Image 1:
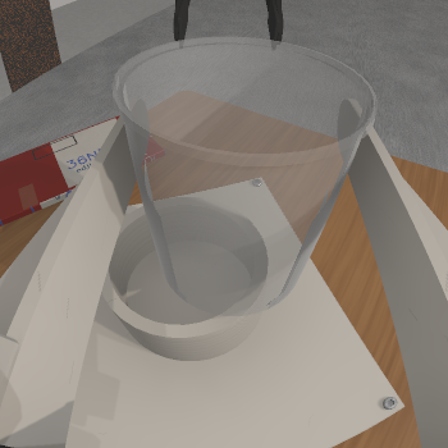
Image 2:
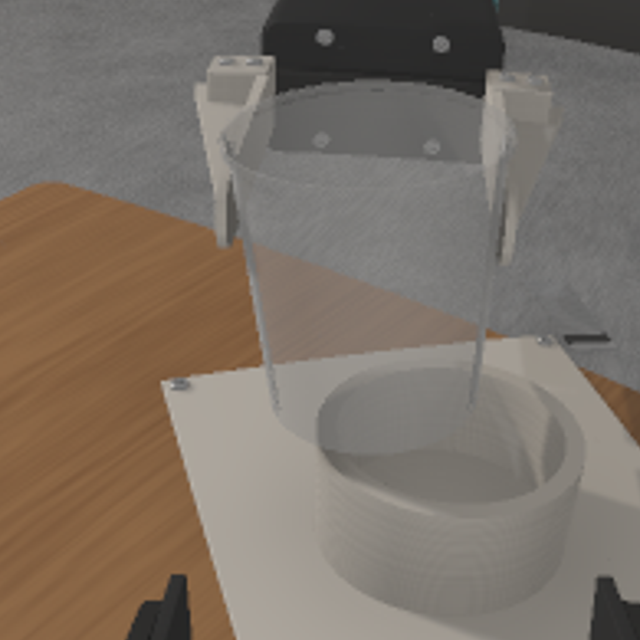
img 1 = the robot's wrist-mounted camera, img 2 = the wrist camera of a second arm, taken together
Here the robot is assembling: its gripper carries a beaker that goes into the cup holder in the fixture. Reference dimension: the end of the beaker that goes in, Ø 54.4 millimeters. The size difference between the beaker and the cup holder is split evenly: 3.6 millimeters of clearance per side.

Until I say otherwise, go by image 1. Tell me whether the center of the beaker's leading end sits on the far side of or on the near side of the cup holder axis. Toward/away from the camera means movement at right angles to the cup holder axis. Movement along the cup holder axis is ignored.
near side

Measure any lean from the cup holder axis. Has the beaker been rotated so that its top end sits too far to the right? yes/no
yes

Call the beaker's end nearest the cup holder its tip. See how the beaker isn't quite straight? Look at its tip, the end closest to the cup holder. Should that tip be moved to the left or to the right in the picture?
Right
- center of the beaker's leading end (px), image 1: [231, 254]
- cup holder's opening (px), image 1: [180, 258]
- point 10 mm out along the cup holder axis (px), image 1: [176, 244]
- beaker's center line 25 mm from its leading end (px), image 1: [235, 211]
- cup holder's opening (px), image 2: [452, 430]
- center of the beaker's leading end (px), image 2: [373, 390]
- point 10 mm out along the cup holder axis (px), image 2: [456, 399]
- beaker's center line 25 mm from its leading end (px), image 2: [372, 309]
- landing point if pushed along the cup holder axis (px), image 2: [372, 417]
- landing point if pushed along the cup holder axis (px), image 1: [232, 265]

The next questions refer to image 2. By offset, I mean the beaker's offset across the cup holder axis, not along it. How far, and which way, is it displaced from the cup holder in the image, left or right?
21.6 mm left
